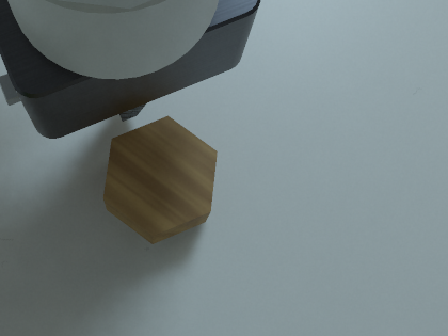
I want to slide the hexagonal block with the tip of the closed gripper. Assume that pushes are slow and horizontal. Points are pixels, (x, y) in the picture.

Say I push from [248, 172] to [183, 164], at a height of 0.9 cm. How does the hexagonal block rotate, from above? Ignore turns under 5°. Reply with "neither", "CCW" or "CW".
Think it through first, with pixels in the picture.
In the picture, it goes mostly left.
The center of mass is at [160, 181].
The push's line passes above the center of mass.
Pushing left, above the center of mass, turns it counterclockwise.
Answer: CCW
